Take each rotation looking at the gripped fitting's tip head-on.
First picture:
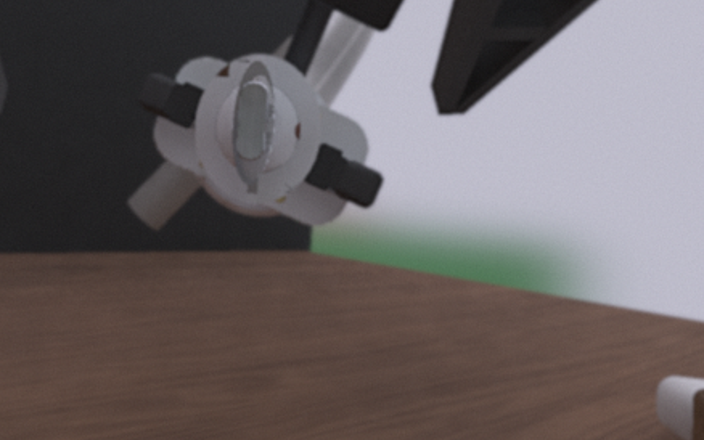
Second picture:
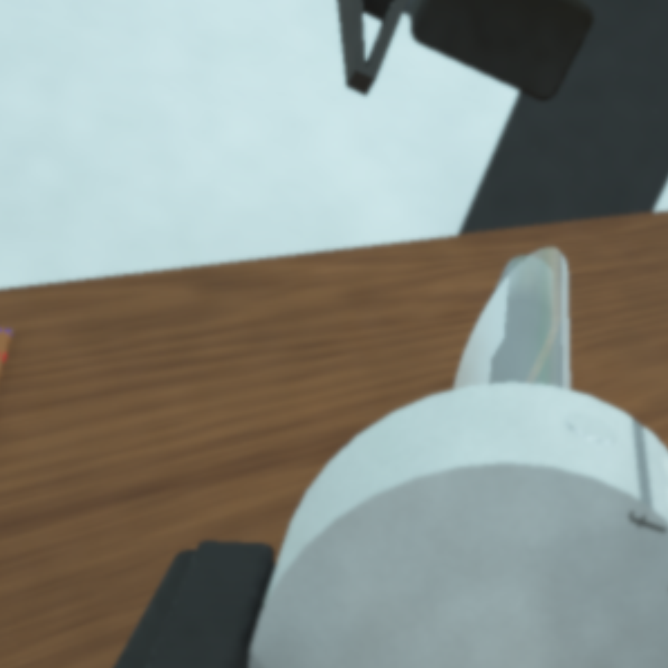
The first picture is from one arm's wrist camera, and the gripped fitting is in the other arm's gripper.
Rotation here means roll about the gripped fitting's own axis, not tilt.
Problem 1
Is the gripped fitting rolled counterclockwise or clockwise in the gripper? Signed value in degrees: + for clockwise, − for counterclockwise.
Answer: -20
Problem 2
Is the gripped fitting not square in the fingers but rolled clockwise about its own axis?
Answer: no
